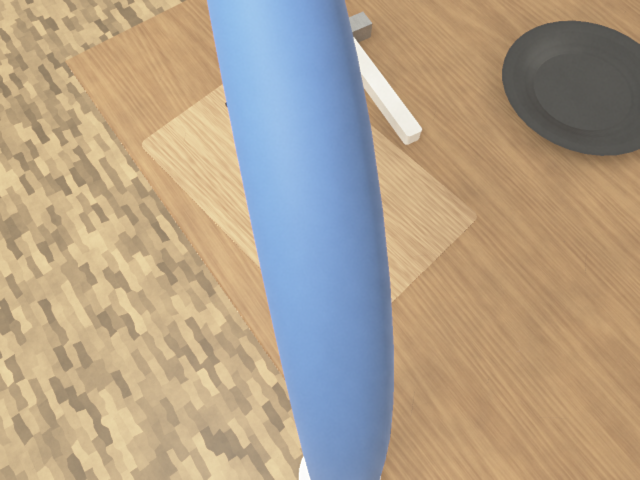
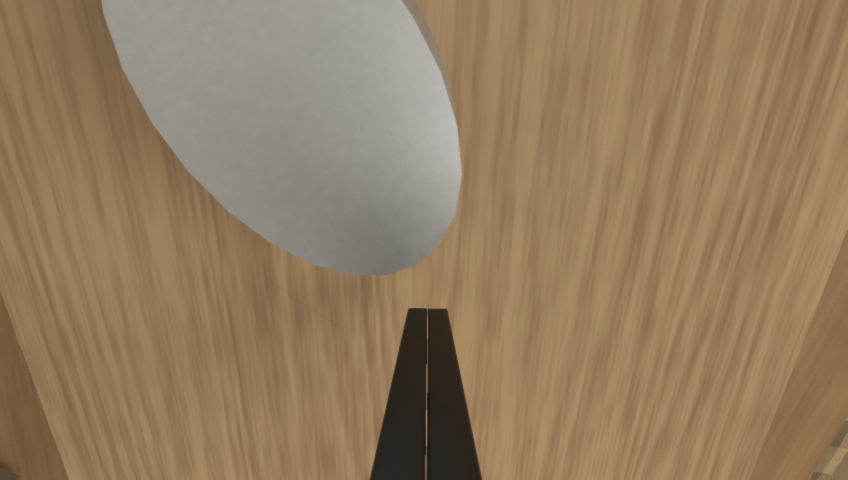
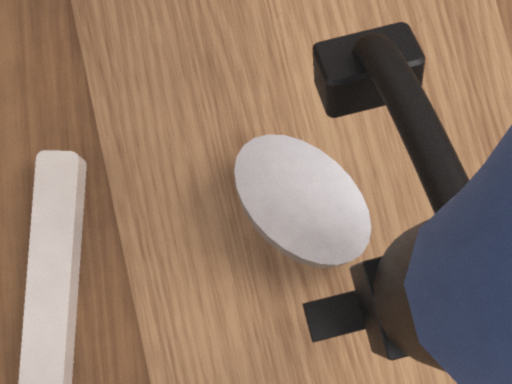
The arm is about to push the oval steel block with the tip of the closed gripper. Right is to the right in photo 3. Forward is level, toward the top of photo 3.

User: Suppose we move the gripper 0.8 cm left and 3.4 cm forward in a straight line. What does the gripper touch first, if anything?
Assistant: The oval steel block
